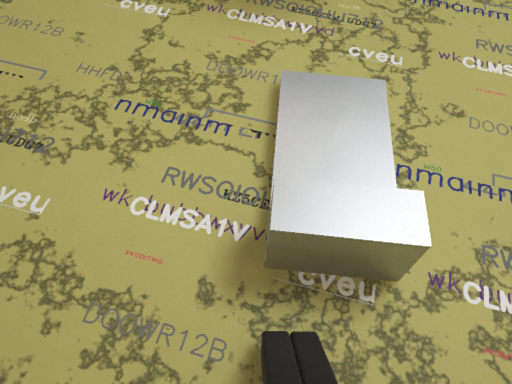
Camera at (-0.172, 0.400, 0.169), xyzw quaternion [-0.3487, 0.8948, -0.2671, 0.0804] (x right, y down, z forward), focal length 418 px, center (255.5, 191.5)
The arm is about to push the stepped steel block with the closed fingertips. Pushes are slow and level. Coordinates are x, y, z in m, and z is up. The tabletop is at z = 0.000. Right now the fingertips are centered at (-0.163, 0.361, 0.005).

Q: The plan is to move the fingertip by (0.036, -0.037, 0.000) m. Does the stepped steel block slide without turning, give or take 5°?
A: No
